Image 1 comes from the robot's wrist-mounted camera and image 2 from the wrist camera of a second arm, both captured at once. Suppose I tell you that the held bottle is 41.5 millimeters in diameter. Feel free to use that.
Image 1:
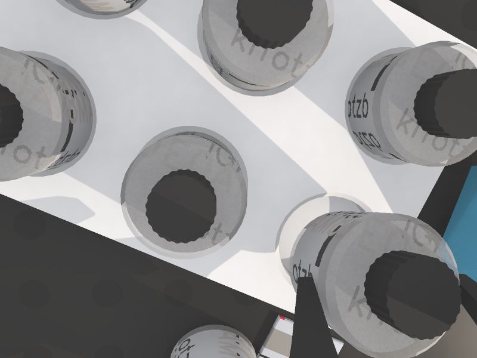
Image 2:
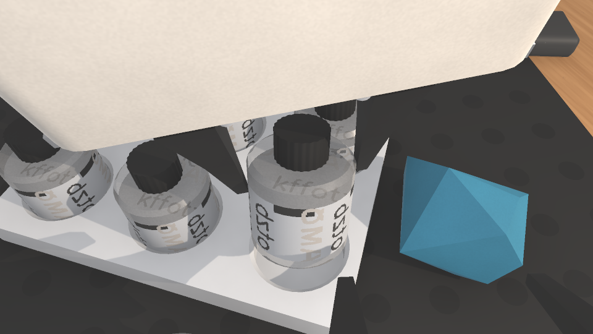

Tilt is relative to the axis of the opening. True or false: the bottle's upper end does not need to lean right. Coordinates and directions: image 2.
true
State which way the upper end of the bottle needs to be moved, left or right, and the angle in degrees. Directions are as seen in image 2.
Left, 3 degrees
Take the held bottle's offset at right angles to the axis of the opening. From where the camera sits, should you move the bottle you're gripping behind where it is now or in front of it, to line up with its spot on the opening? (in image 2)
Behind
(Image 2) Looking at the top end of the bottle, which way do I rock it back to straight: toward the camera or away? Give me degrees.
Toward the camera, 14°
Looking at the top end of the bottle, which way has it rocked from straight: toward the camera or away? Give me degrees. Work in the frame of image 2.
Away from the camera, 14°
